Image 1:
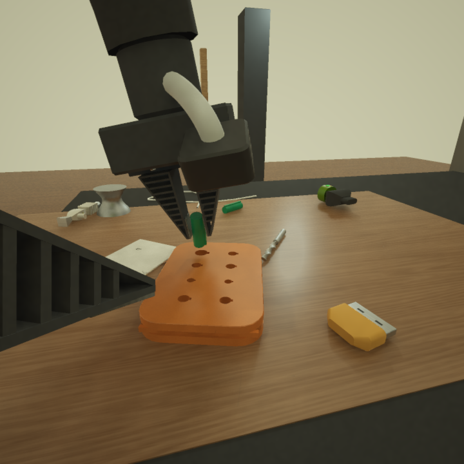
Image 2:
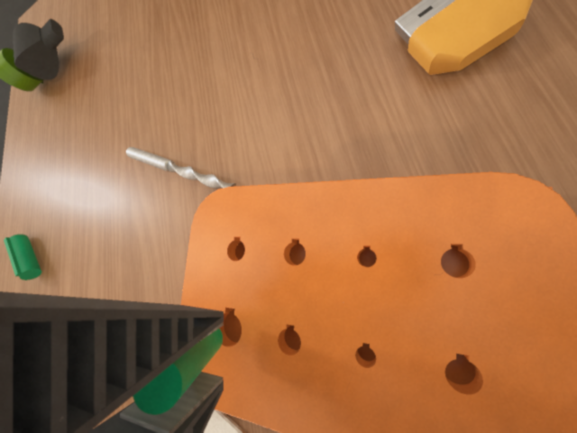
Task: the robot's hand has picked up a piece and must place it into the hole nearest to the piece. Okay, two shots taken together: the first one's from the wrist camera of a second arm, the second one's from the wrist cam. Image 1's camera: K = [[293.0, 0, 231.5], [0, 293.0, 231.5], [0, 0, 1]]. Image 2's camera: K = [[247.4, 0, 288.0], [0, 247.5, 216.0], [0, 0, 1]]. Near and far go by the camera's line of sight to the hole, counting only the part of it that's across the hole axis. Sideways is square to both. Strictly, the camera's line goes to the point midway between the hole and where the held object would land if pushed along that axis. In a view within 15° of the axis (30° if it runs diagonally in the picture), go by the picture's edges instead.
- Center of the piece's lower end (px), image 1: (199, 243)
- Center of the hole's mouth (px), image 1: (201, 252)
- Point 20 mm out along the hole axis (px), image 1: (200, 232)
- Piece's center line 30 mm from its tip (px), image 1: (196, 219)
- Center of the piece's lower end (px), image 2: (207, 339)
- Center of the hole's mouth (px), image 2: (227, 329)
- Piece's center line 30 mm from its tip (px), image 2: (167, 376)
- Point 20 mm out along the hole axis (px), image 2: (188, 345)
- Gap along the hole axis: 7.6 mm
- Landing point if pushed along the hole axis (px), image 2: (221, 333)
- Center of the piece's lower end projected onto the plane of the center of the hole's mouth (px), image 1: (199, 251)
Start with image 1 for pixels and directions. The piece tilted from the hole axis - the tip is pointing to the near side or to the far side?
Far side
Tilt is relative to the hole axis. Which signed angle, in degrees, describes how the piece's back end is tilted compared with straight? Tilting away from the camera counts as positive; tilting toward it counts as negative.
-22°
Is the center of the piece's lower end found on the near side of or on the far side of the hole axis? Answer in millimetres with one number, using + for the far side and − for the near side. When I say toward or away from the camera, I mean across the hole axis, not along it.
3.1
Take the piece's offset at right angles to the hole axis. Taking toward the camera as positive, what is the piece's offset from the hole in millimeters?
-3.1 mm
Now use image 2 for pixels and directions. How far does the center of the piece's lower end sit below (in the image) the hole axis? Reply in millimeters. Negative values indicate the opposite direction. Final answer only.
0.5
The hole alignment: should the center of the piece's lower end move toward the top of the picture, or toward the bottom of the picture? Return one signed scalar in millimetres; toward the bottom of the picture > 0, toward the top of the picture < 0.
-0.5
